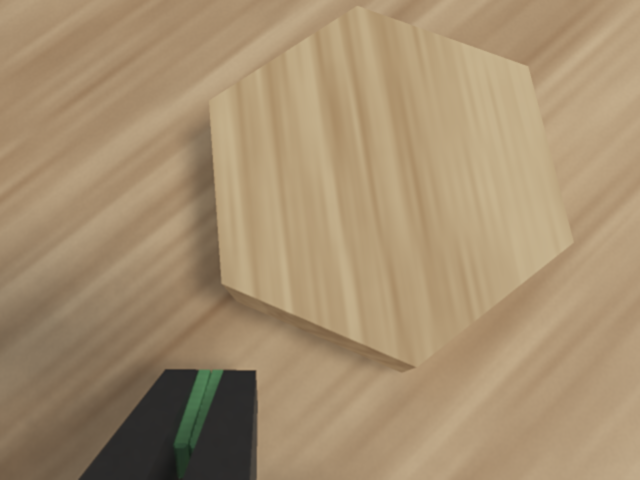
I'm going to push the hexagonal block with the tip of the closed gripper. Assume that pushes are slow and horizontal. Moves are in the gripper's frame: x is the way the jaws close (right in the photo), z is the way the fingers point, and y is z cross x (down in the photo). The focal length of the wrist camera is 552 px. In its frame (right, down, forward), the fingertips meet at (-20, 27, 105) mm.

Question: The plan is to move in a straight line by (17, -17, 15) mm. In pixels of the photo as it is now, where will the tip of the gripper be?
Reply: (305, 268)

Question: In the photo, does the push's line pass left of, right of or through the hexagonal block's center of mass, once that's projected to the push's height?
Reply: Through it

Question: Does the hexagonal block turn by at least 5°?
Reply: No.

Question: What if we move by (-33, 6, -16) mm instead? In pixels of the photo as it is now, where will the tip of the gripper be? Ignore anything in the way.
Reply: (2, 471)
